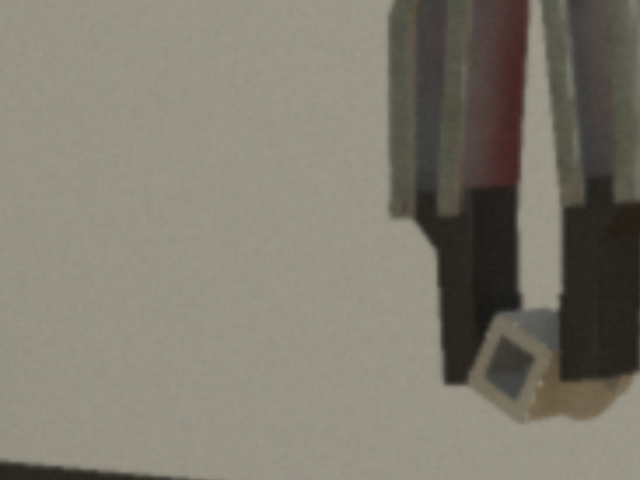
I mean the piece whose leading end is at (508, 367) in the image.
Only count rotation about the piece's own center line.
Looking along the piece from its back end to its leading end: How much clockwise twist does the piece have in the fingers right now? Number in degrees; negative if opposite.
-30
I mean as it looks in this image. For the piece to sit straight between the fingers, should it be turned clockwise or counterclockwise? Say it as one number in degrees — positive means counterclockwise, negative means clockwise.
30
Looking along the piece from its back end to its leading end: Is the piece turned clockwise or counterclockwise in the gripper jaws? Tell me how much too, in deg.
Counterclockwise, 30 deg
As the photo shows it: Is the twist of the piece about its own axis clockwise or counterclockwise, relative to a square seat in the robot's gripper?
Clockwise
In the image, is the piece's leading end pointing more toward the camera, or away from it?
Toward
